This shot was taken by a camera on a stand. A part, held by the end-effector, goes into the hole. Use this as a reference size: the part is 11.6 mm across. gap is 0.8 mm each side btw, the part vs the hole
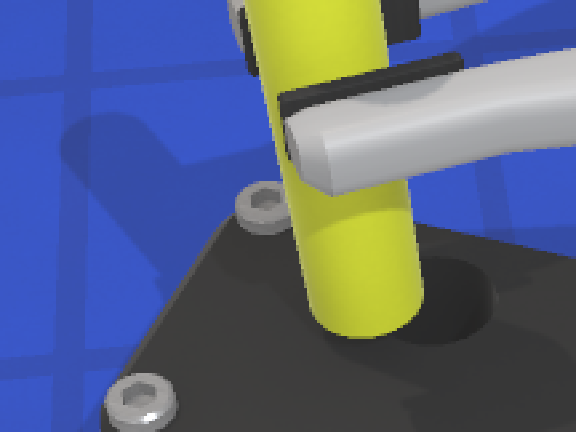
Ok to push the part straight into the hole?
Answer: Not yet. Shift the part 6.7 mm right and 2.1 mm away from the camera. Then push it straight in.
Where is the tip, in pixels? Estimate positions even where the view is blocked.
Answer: (368, 306)
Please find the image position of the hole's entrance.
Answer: (433, 300)
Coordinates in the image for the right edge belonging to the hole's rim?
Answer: (496, 293)
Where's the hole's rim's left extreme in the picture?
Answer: (370, 306)
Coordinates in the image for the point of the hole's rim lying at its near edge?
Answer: (439, 345)
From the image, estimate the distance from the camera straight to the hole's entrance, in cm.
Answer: 20.6 cm
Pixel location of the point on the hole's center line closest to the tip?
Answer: (432, 285)
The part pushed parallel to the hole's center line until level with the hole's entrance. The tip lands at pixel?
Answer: (370, 321)
